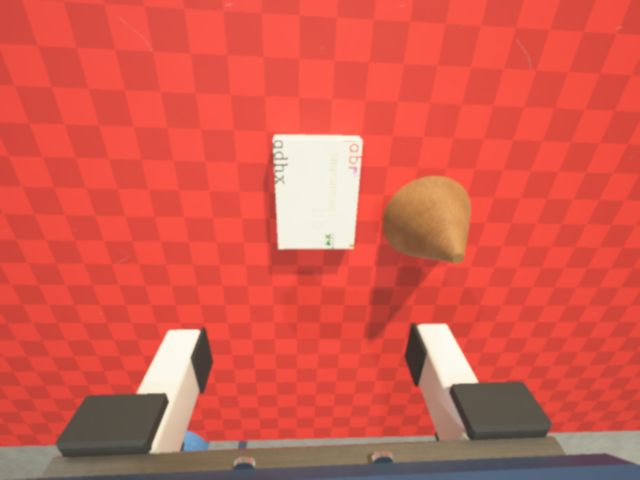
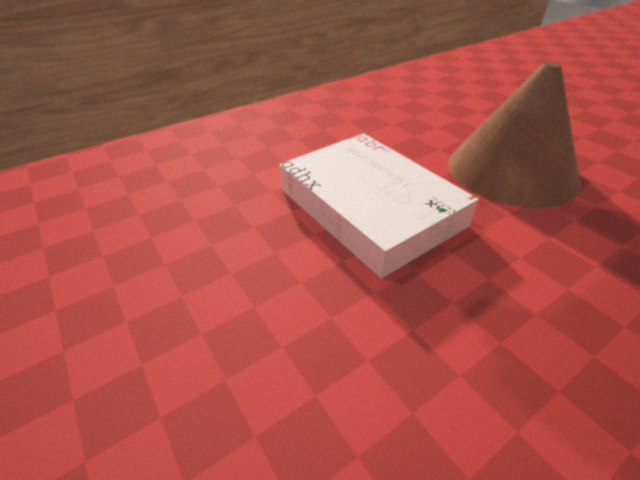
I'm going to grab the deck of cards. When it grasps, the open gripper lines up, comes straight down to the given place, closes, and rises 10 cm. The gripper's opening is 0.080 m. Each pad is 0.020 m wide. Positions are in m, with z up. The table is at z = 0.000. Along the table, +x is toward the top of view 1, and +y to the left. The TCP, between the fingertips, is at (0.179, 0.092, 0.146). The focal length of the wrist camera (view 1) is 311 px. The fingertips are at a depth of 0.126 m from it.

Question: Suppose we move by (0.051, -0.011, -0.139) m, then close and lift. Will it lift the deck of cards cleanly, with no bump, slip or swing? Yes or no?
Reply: Yes

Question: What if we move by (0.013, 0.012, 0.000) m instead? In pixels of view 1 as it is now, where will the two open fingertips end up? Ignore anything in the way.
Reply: (170, 321) and (380, 316)

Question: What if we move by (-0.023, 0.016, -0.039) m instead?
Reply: (206, 319) and (352, 316)

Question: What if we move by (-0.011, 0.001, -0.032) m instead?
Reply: (228, 310) and (385, 307)
